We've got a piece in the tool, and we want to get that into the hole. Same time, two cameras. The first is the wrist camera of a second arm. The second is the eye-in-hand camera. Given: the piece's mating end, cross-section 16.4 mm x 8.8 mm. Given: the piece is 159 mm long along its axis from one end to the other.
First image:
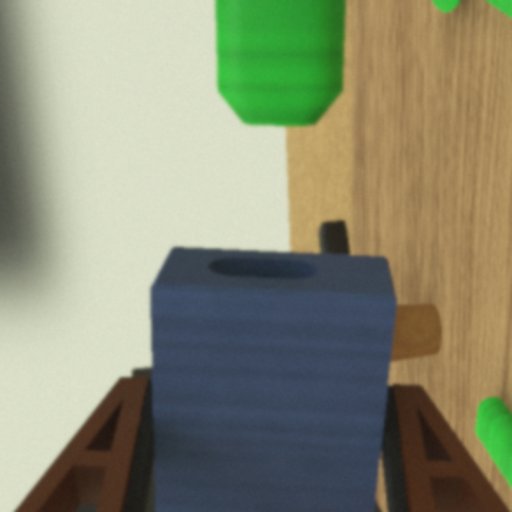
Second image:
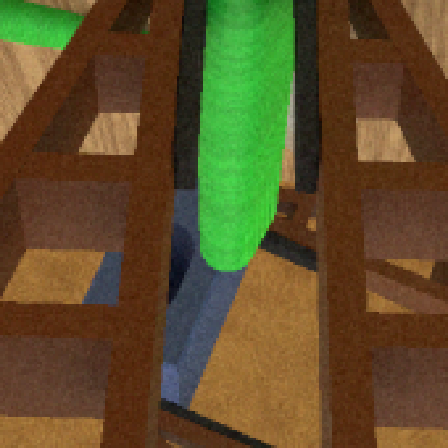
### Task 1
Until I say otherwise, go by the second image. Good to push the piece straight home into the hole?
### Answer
Not yet. Swing the piece's back end 2.0° away from the camera, pivoting on its leading end. Twist it 6.1° counterclockwise, as seen from its back end. Move the piece 13 mm left and 3 mm away from the camera. Then push it straight in.
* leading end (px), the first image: [279, 122]
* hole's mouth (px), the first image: [263, 267]
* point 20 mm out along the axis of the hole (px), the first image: [267, 135]
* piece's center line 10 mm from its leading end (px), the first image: [279, 39]
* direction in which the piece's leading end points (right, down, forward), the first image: [0.01, 0.88, 0.47]
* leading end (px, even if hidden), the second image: [238, 233]
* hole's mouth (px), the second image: [159, 266]
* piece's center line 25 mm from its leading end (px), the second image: [241, 176]
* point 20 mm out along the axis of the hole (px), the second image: [157, 224]
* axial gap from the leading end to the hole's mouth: 24 mm
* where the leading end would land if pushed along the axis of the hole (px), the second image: [234, 282]
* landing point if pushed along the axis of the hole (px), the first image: [272, 297]
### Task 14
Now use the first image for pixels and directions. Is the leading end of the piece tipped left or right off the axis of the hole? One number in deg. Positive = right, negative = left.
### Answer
2.1
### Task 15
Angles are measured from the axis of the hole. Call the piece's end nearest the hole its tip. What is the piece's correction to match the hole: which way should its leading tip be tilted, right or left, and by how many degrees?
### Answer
Left, 2.1 degrees
